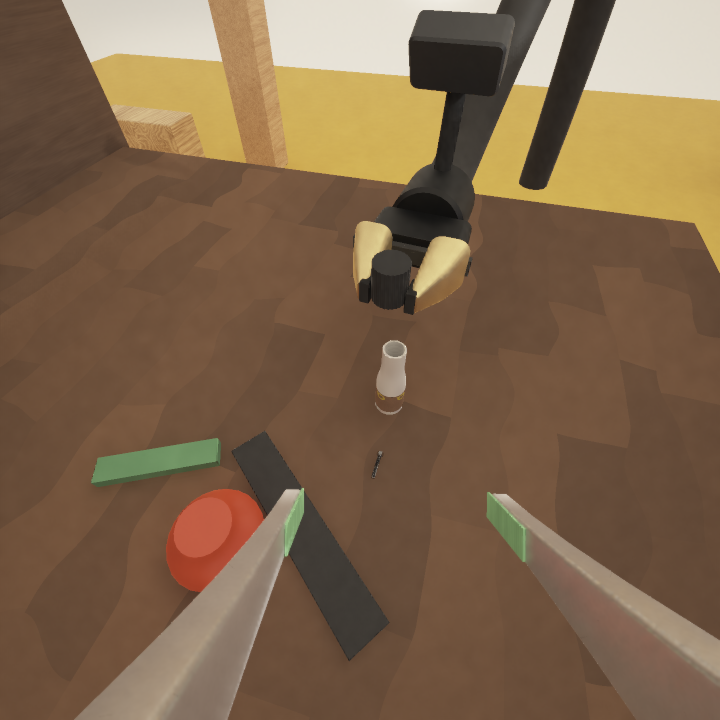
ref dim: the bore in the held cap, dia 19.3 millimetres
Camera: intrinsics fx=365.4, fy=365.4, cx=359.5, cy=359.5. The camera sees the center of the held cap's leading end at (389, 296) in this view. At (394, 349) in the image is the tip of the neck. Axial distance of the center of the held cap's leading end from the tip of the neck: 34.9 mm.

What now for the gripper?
Swing the held cap's top 3° further from the camera, pivoting on its bottom. Shift the held cap 7 mm to the right and 15 mm nearer to the camera. Then guide it straight on.
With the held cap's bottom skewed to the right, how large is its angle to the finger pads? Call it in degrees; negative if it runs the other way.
-1
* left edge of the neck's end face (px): (382, 348)
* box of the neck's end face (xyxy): [382, 340, 406, 358]
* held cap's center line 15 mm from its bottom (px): (390, 279)
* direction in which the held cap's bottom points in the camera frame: [0.02, 0.59, 0.81]
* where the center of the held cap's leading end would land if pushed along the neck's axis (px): (386, 332)
